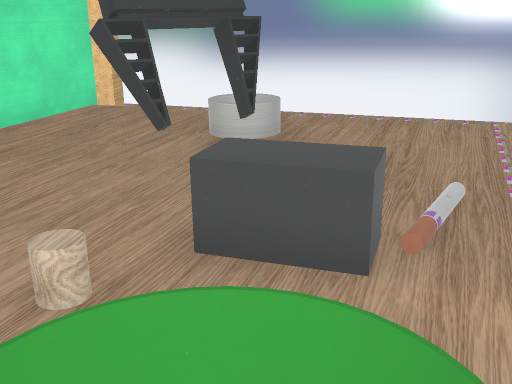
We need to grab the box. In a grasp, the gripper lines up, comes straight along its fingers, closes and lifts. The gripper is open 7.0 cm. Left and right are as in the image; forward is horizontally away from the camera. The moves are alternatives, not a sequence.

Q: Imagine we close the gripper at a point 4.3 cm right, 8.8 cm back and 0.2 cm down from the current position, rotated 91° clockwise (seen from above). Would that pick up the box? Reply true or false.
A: false

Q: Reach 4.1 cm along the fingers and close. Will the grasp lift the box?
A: No.

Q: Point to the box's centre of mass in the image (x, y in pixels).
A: [290, 200]

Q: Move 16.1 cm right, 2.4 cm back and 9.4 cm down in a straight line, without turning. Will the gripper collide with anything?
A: Yes.
